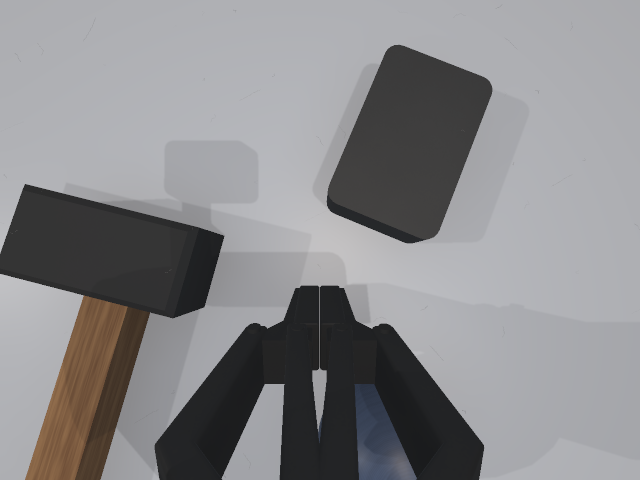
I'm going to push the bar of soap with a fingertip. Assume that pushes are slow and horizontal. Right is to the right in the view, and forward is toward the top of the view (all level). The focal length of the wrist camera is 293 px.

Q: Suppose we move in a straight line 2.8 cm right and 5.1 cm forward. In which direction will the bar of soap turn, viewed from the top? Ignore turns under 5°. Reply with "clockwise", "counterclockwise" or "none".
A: none

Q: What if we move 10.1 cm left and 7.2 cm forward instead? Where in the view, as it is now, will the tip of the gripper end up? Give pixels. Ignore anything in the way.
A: [123, 161]

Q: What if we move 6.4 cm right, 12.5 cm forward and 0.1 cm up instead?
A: [439, 64]

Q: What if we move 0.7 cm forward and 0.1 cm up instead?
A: [319, 290]

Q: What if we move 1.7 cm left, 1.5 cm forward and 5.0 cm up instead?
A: [268, 275]
